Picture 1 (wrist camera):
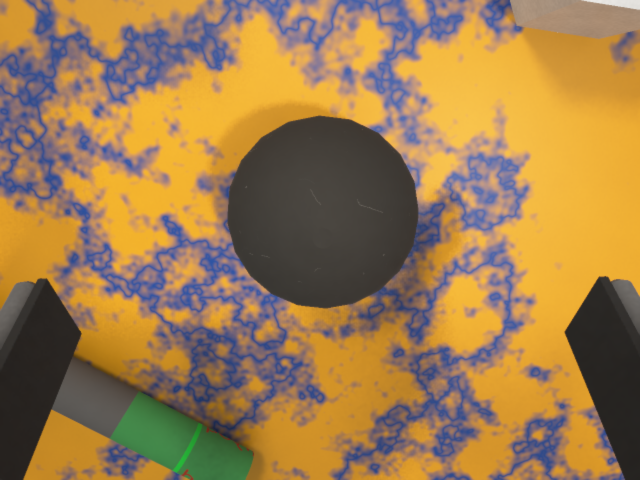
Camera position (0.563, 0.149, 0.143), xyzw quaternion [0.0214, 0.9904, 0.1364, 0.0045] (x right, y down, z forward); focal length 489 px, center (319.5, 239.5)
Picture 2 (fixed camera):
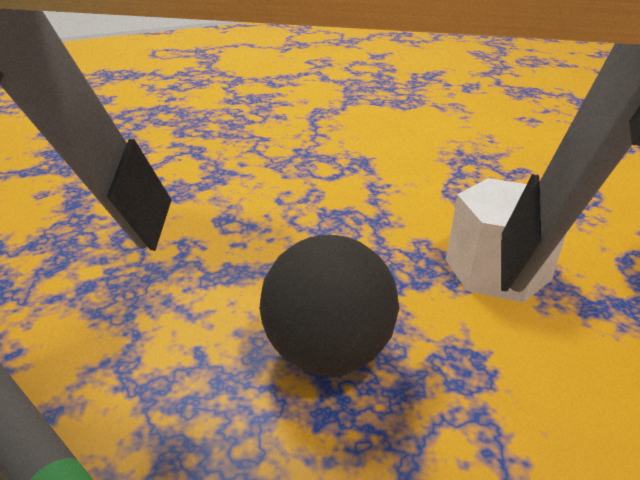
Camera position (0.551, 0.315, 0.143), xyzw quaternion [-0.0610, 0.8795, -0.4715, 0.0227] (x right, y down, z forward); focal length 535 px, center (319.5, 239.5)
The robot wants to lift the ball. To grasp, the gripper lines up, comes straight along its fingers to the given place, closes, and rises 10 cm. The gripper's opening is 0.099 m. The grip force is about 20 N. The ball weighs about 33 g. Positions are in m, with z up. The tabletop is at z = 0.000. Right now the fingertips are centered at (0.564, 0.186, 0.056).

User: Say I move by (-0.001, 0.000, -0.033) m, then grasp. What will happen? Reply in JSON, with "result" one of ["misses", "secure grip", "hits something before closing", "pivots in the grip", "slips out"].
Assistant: {"result": "secure grip"}
